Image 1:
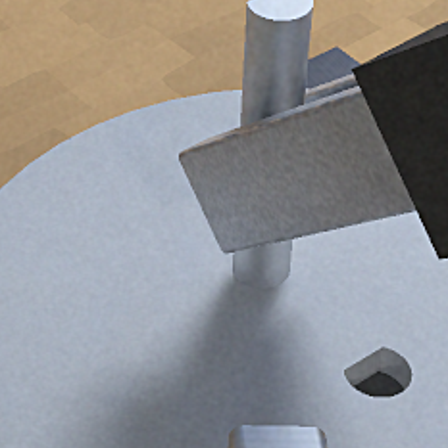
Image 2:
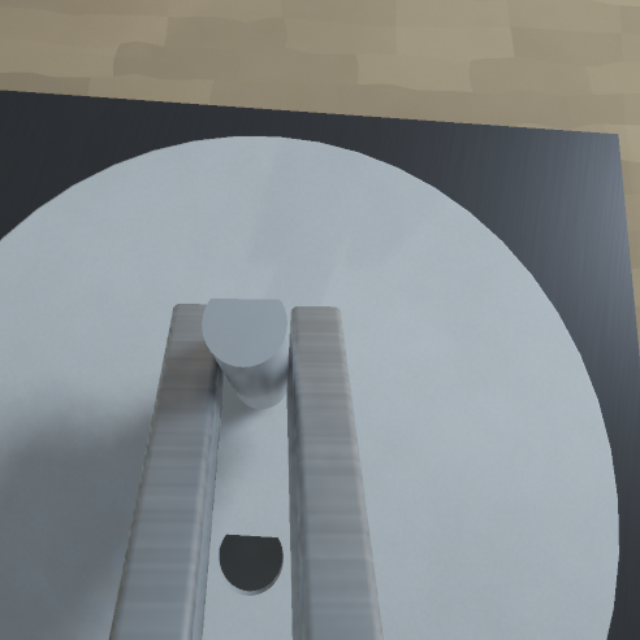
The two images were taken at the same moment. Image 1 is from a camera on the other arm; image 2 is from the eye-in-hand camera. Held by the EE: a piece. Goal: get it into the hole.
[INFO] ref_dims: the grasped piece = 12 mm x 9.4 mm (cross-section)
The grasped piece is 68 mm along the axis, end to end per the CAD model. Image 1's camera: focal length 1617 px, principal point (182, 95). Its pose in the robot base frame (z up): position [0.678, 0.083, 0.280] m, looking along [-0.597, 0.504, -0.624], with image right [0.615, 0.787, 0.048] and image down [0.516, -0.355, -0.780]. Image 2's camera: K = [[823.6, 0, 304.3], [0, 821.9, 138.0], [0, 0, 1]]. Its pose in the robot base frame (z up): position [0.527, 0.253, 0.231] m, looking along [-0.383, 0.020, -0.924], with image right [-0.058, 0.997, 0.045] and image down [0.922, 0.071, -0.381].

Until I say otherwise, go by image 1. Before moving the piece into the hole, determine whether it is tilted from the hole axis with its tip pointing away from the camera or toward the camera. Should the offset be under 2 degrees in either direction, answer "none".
none

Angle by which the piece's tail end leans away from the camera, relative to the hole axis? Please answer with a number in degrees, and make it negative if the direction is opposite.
-1

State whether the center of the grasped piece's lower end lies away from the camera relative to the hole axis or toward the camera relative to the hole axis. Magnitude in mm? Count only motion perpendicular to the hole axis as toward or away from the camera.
22.9 mm away

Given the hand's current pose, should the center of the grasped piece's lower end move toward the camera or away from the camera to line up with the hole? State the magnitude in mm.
22.9 mm toward

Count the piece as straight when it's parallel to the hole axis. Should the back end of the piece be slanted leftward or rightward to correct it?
It should be slanted rightward.

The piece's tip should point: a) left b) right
a

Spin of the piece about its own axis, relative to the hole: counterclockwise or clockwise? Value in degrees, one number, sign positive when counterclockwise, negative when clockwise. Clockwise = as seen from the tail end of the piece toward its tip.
3
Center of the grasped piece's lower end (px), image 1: (261, 267)
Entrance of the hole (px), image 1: (377, 371)
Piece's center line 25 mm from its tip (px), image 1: (267, 178)
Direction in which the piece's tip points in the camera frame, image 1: [-0.02, 0.77, 0.64]
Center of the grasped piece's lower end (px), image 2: (261, 380)
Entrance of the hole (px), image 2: (250, 558)
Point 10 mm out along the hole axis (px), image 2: (249, 563)
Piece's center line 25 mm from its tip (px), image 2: (257, 364)
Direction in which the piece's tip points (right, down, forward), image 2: [-0.01, 0.39, 0.92]
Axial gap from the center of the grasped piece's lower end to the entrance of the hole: 0.3 mm
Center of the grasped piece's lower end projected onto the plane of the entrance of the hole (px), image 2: (261, 380)
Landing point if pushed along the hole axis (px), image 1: (260, 269)
